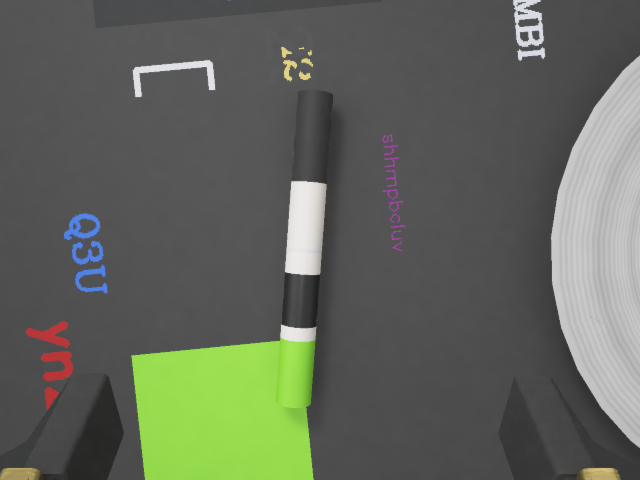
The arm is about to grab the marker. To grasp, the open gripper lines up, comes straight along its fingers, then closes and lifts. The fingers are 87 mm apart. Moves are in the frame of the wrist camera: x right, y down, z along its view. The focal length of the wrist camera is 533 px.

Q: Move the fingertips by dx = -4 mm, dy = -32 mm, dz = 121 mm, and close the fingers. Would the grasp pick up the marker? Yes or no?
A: Yes

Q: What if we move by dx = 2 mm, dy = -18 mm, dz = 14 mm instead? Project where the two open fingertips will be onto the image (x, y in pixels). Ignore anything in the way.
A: (146, 314) and (494, 315)
